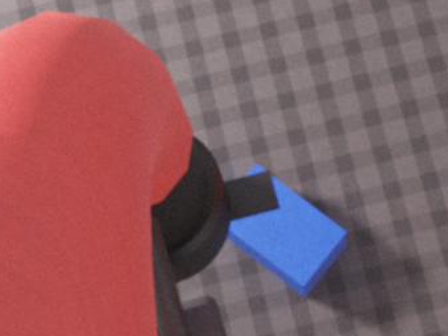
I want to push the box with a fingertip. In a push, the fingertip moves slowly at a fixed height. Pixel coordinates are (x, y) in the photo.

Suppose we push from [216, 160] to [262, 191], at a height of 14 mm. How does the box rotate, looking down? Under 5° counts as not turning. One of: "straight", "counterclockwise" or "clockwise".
clockwise
